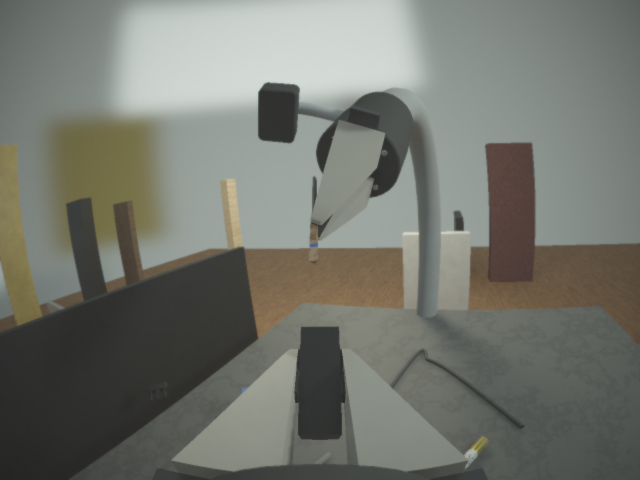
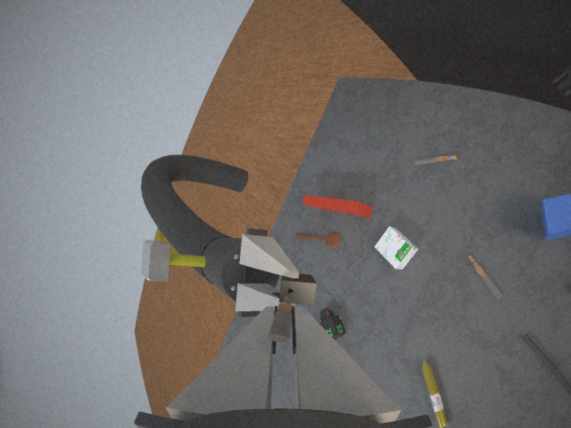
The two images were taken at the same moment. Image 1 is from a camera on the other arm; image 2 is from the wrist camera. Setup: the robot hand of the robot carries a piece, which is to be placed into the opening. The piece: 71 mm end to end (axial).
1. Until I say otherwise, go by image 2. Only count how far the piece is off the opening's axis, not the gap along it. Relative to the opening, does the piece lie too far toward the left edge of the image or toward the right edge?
It lies too far toward the left edge.
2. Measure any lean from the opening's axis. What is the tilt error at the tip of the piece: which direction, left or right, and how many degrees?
Right, 2°
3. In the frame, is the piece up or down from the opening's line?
It's up from the line in the frame.
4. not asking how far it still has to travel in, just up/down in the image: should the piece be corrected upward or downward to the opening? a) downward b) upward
a
